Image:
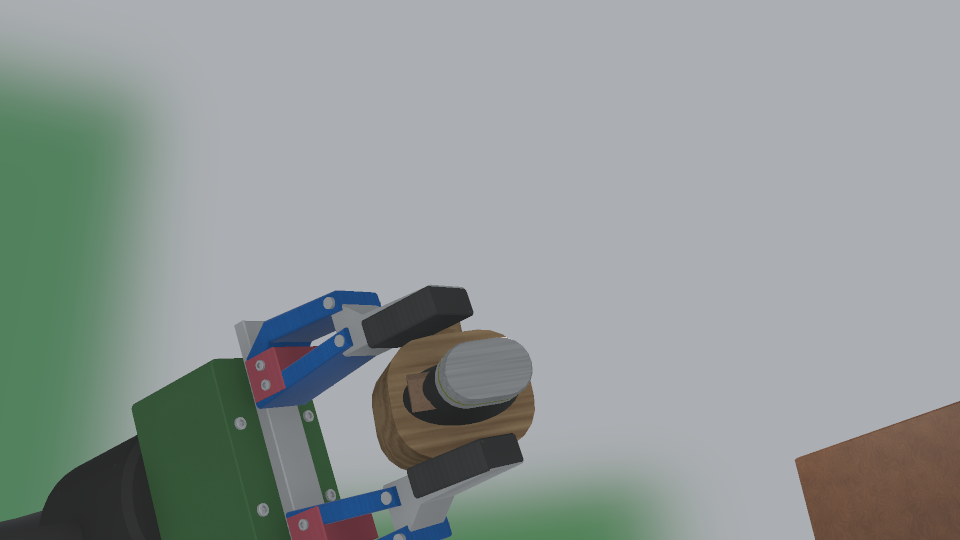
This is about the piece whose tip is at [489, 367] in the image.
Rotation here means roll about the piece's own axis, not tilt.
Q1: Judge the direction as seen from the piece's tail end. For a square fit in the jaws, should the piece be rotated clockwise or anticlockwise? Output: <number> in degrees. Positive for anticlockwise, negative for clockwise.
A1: -7
